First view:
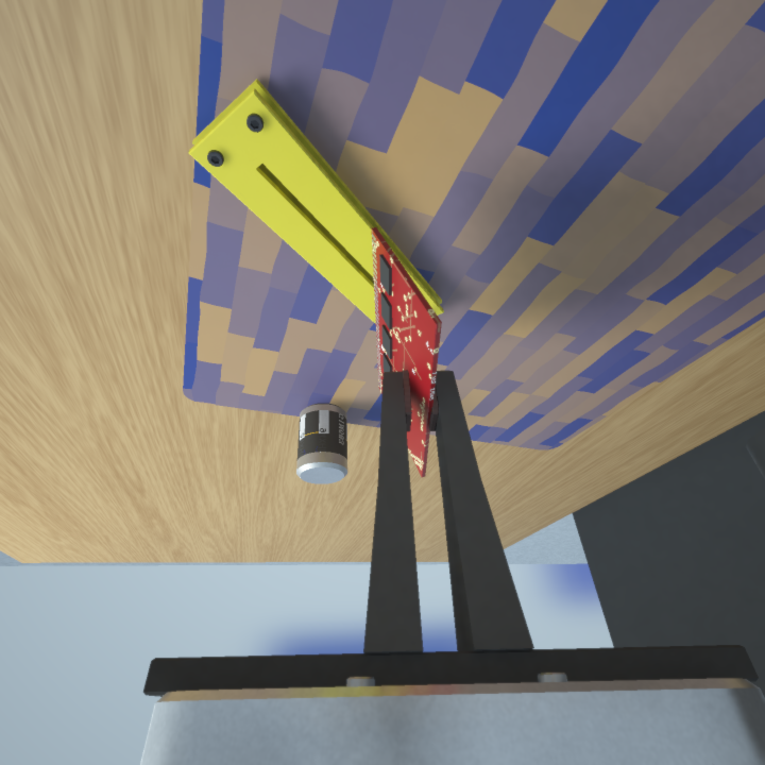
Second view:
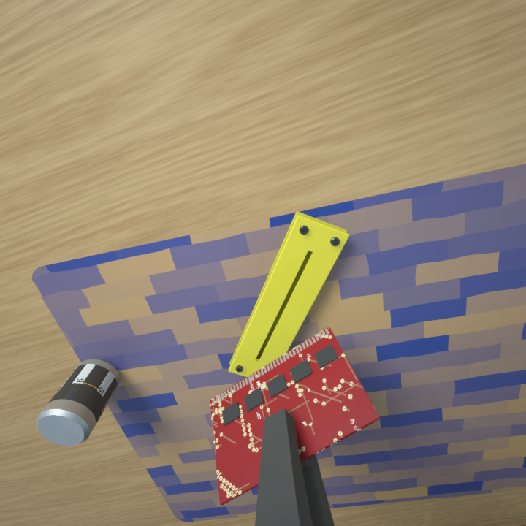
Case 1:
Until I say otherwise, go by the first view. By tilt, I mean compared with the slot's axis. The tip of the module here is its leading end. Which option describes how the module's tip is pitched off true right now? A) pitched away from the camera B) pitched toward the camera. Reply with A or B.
A
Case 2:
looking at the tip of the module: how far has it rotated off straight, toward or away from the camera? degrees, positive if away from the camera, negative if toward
+7°
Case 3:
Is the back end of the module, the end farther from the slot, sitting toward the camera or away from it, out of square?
Toward the camera
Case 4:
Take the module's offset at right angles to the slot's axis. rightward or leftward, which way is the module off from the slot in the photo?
rightward
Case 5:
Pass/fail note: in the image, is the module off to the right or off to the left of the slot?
Off to the right
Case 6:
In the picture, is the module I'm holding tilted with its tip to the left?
Yes
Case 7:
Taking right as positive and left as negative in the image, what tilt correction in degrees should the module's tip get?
17°
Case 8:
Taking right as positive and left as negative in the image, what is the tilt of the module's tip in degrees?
-17°
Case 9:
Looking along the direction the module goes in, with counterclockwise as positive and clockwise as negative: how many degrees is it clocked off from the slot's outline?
-34°
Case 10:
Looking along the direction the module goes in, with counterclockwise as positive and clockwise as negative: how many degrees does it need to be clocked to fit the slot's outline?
34°
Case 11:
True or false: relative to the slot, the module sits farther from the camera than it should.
True
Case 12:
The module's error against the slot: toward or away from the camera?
Away
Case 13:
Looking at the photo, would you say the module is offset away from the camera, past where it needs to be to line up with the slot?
Yes
